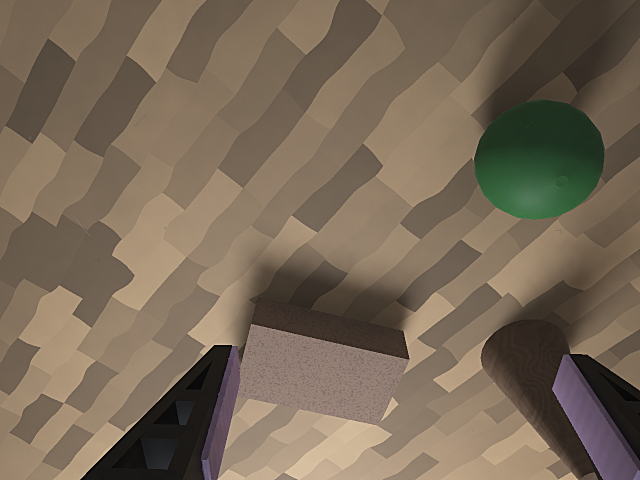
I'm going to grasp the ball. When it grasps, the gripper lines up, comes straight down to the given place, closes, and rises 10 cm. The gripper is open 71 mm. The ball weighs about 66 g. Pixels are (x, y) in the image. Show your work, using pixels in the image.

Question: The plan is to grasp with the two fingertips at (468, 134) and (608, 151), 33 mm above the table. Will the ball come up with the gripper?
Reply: Way in: clear.
The fingers overlap it by 26 mm from their tips.
Width at the pads: 57 mm
Once gripped, the pads press on it about 20° from head-on.
Weight: about 66 g
Center of mass: (536, 160), 10 mm horizontally from the middle of where it's gripped
The pads can hold that.
Answer: Yes
